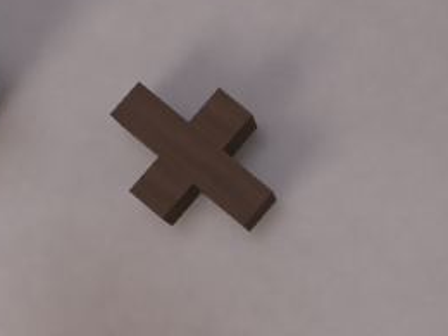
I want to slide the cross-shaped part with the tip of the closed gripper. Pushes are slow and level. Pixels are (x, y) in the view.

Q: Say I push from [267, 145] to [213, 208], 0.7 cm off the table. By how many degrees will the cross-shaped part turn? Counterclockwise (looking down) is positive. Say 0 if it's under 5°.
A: -41
